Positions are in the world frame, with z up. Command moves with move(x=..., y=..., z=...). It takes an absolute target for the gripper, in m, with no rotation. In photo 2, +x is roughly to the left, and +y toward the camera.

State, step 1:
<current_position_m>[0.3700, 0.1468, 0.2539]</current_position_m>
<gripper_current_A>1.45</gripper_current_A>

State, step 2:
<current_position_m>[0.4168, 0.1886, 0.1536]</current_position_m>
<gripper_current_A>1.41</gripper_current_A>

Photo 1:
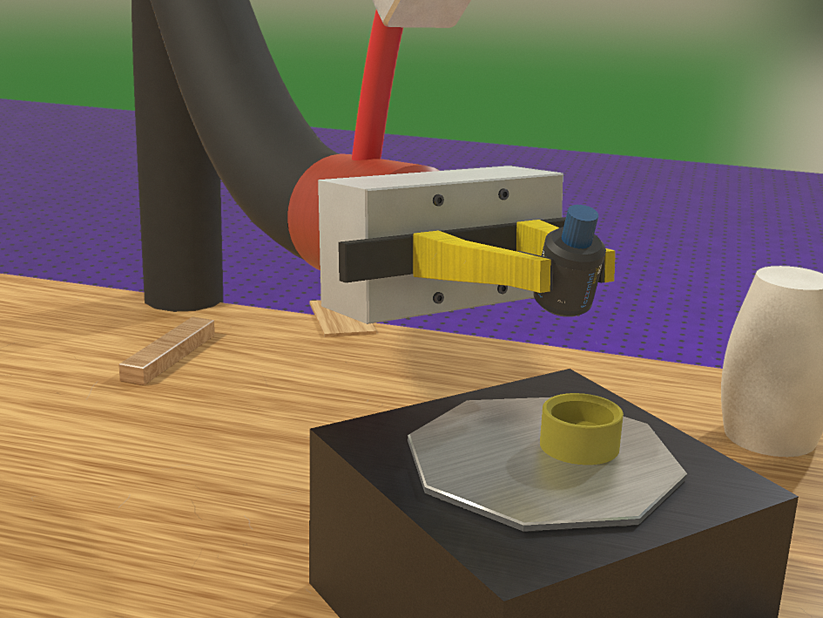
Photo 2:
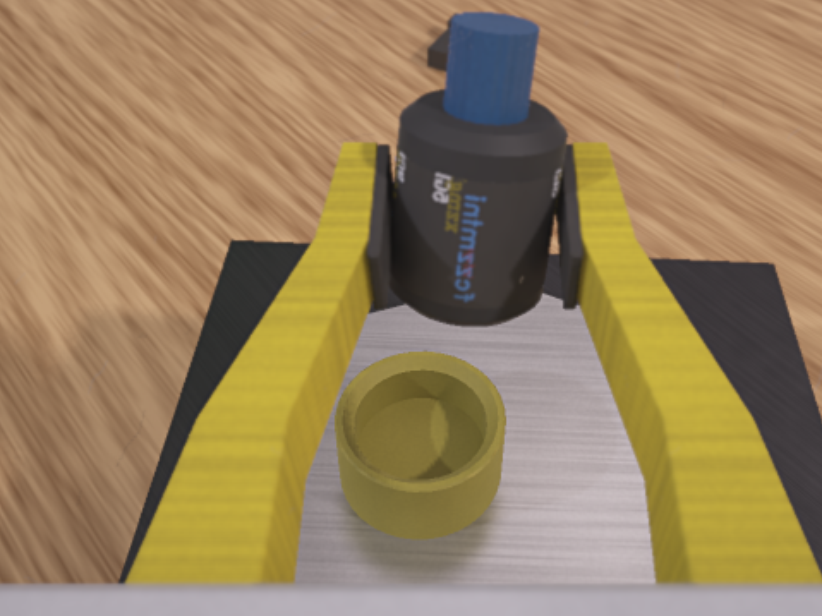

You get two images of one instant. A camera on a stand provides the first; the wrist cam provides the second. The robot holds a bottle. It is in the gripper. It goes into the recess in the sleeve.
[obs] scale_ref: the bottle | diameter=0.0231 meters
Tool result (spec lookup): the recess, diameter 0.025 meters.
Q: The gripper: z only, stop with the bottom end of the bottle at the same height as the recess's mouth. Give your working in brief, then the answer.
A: Now at [0.4168, 0.1886, 0.1536]
Move by [0.0000, 0.0000, -0.0433]
x: 0.4168 + 0.0000 = 0.4168
y: 0.1886 + 0.0000 = 0.1886
z: 0.1536 - 0.0433 = 0.1103
So: move(x=0.4168, y=0.1886, z=0.1103)
